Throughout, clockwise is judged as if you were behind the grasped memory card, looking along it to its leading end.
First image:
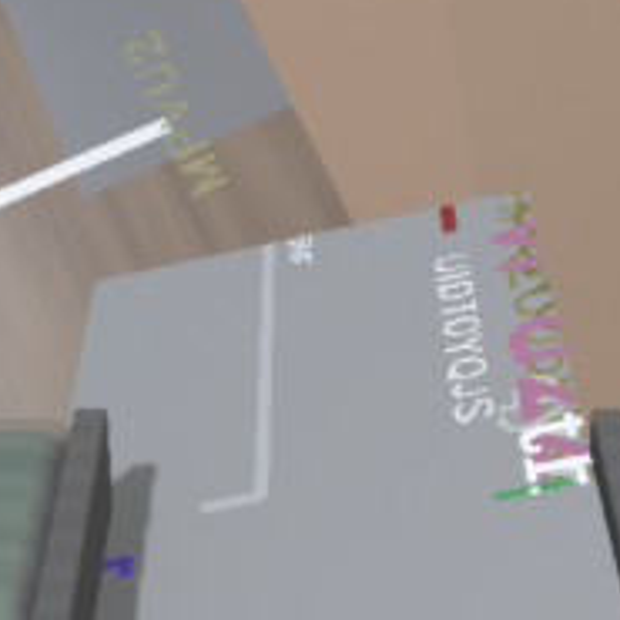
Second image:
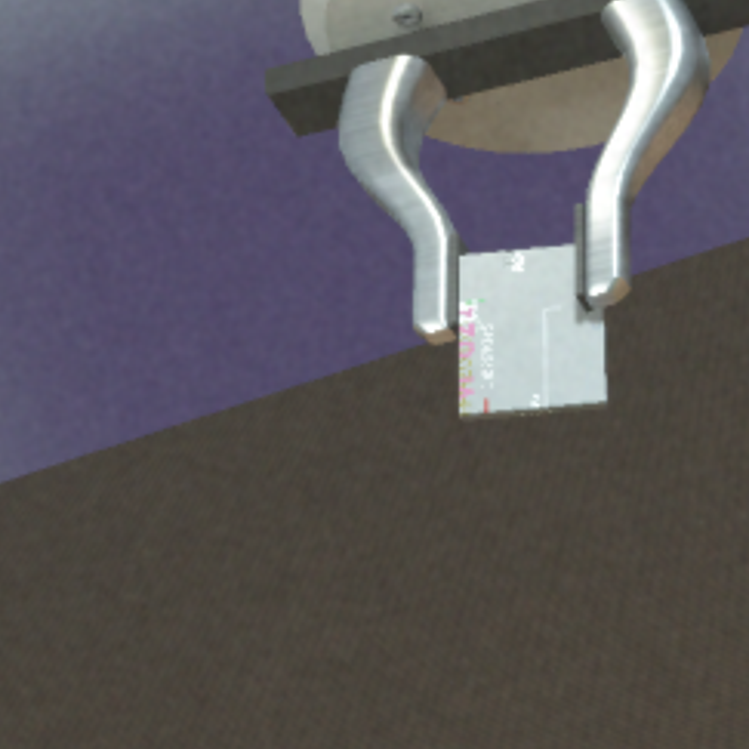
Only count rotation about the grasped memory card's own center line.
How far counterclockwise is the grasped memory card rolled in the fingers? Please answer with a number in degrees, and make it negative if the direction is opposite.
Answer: 13
